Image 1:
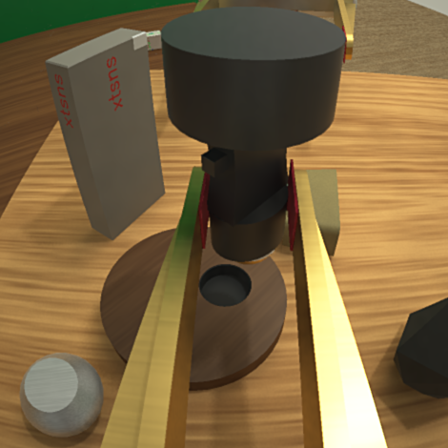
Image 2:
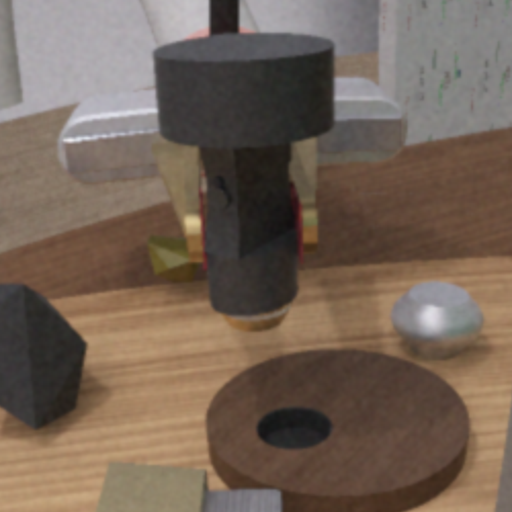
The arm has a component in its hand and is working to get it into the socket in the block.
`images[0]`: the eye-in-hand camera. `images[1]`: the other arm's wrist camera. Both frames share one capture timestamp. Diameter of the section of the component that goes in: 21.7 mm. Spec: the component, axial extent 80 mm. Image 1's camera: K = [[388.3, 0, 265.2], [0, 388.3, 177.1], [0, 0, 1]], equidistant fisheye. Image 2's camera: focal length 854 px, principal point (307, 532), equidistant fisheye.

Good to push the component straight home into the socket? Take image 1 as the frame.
Not yet. Move the component 9.3 mm left and 7.8 mm away from the camera. Then slide it straight in.
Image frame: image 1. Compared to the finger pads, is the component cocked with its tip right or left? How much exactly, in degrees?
0°
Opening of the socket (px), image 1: (225, 284)
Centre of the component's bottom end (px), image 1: (247, 247)
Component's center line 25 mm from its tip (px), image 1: (248, 196)
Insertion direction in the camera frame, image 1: [-0.05, 0.78, 0.63]
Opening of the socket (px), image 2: (294, 427)
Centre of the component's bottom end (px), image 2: (255, 318)
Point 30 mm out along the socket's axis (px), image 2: (291, 341)
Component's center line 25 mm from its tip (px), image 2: (251, 239)
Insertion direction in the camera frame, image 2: [0.02, 0.75, 0.66]
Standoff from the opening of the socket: 34.5 mm
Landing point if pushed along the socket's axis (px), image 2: (261, 416)
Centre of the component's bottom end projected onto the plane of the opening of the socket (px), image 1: (246, 298)
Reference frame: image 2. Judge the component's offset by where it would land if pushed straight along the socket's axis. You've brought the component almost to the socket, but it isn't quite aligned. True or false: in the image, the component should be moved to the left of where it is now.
False
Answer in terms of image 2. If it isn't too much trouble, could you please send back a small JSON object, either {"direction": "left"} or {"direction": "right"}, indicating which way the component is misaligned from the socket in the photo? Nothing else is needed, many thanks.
{"direction": "left"}
